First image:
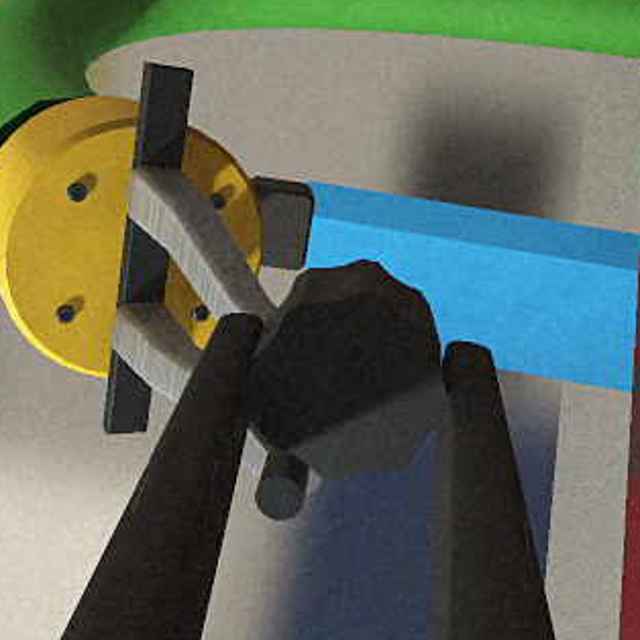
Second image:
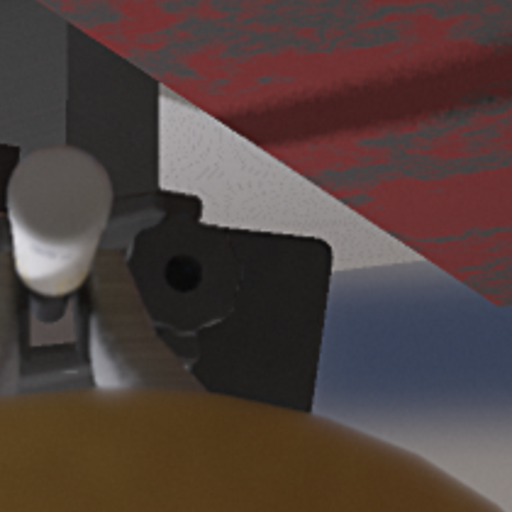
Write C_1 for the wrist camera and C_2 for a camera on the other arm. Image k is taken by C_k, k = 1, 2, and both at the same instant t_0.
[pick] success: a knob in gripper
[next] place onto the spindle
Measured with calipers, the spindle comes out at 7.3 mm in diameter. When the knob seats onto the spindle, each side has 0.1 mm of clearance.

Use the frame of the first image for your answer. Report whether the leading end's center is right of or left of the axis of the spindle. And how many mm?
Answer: Right, 5.8 mm
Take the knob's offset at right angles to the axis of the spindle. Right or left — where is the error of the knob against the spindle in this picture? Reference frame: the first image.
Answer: Right
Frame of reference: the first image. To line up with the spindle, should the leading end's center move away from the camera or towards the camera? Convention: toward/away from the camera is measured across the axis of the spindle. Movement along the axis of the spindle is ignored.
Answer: Away
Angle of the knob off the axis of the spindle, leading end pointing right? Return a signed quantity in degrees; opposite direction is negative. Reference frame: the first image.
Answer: -2
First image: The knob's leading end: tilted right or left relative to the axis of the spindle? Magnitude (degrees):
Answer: Left, 2°
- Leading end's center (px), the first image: (351, 341)
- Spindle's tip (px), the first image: (279, 498)
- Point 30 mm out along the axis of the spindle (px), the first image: (245, 637)
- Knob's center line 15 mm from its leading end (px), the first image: (349, 383)
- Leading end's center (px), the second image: (183, 273)
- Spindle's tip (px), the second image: (48, 304)
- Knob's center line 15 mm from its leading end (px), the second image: (173, 282)
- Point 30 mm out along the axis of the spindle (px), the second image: (46, 321)
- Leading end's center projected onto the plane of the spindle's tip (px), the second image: (184, 272)
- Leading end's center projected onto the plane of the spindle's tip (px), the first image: (351, 339)
